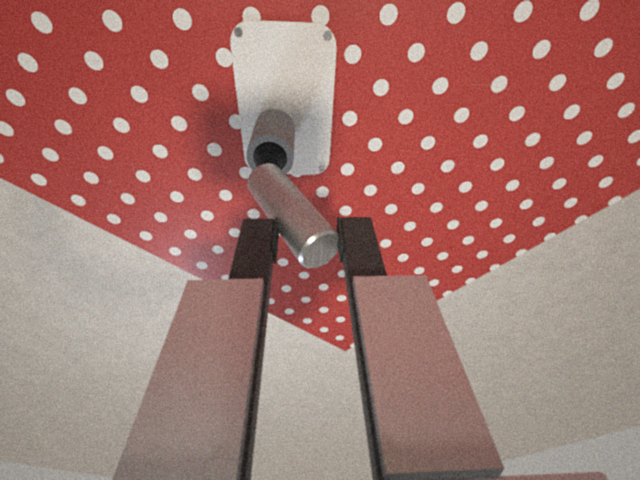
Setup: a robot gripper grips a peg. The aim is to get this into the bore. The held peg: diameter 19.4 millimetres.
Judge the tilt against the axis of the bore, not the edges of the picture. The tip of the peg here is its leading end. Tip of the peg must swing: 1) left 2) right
2
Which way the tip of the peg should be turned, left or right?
It should be turned to the right.
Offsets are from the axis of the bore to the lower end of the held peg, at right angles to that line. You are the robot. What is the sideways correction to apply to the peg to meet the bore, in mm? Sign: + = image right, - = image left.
+0.9 mm
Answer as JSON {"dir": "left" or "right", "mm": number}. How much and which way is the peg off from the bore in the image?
{"dir": "left", "mm": 0.9}
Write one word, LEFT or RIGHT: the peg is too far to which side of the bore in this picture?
LEFT
